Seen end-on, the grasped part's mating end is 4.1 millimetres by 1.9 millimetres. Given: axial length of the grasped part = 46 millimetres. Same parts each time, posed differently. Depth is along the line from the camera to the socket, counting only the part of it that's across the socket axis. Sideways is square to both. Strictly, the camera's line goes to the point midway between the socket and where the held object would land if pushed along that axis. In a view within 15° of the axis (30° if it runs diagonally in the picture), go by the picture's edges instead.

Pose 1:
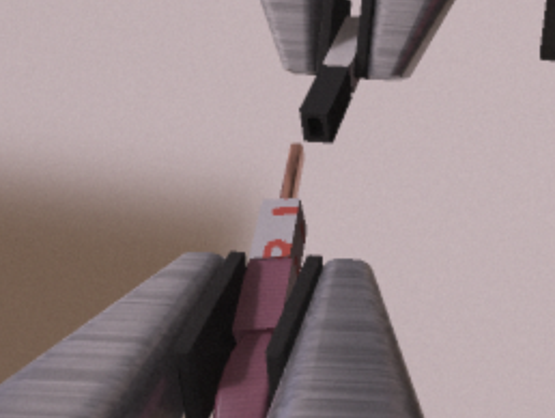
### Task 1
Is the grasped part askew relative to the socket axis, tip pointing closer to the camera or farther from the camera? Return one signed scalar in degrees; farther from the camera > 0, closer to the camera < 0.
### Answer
-2
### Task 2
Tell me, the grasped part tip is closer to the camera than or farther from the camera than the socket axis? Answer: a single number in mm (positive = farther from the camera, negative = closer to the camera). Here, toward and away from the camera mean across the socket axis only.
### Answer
-2.2

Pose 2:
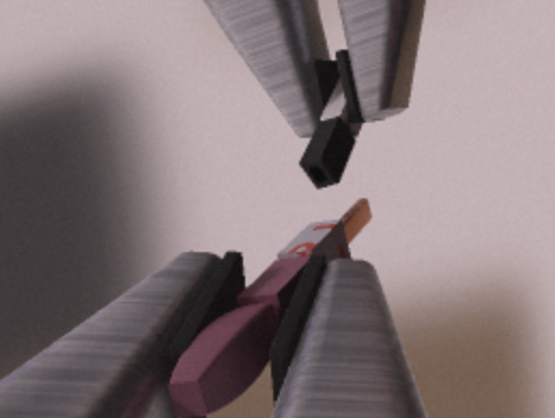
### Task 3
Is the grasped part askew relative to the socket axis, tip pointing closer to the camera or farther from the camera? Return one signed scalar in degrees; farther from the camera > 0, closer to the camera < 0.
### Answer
+16
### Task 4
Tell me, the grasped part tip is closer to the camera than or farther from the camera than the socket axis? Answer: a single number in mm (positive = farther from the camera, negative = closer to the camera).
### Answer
-16.3

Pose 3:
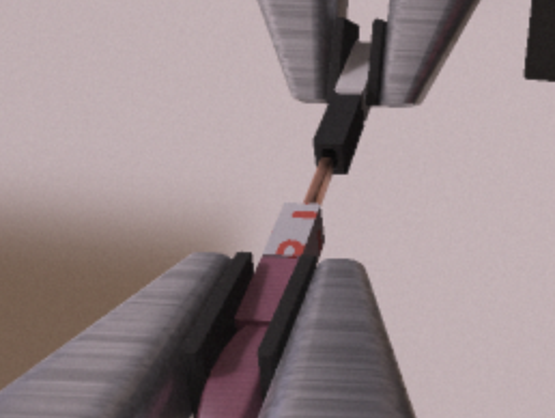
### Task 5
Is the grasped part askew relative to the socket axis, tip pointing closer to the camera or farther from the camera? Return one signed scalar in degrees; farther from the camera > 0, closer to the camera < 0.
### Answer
0
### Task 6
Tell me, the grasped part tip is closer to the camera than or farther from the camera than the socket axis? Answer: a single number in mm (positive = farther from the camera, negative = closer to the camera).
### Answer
0.0

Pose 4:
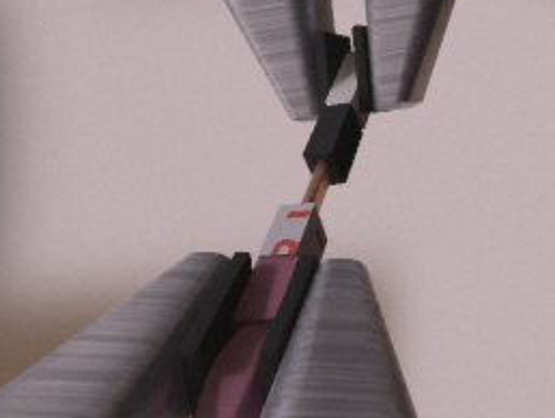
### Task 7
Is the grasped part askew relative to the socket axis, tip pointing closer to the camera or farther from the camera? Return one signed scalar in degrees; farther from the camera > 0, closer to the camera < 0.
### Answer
+1
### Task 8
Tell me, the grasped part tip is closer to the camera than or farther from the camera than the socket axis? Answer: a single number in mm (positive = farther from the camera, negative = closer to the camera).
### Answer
-1.1

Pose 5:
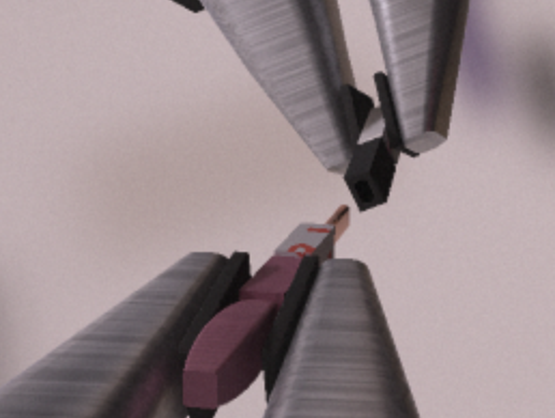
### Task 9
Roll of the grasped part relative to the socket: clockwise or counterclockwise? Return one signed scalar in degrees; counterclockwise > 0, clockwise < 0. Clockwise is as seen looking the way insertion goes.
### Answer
-23
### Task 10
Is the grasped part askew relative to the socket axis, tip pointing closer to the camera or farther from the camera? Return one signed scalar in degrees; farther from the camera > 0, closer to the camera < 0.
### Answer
+6
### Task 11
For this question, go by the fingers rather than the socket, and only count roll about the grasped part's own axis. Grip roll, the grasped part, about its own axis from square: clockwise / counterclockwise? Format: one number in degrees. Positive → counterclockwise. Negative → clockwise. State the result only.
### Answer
0
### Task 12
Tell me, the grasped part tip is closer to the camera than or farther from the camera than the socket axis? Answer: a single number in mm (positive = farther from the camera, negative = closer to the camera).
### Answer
+1.7

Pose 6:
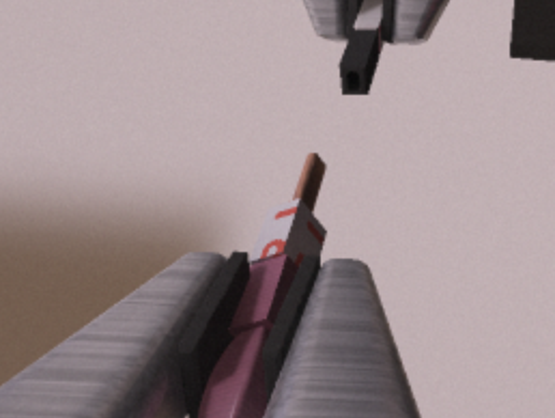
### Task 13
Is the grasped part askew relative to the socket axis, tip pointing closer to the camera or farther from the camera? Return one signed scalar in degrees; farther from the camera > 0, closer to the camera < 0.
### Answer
-1
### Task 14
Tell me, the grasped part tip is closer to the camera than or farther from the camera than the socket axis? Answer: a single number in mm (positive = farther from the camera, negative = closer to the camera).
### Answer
-3.1
